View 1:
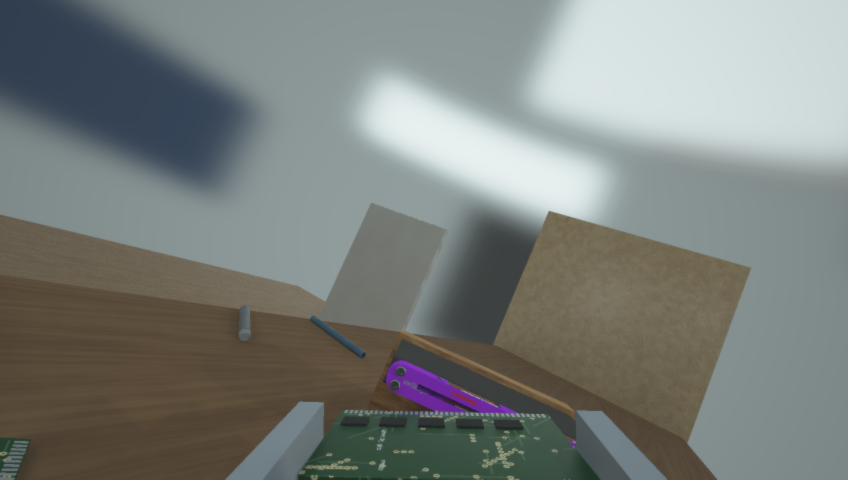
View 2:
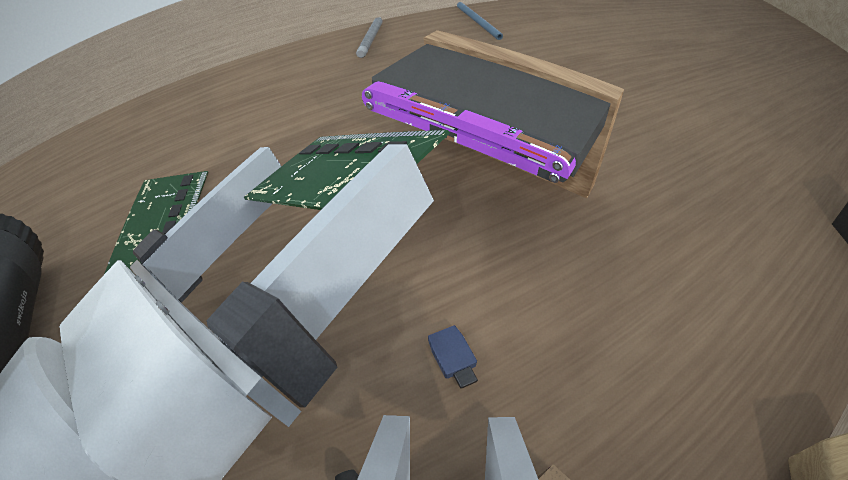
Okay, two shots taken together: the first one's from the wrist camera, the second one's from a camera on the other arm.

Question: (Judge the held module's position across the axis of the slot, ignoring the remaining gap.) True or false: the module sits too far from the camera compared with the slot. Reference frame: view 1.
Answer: False
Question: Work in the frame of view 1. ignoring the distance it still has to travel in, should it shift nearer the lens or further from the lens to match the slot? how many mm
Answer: further from the lens, 19.3 mm
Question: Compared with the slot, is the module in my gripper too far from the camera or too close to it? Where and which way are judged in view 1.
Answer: It's too close to the camera.
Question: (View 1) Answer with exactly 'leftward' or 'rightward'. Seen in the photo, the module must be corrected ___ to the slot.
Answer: rightward
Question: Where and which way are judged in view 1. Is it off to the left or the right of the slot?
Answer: left
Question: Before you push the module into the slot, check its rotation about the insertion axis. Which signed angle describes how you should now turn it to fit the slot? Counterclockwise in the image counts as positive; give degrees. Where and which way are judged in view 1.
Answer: -23°
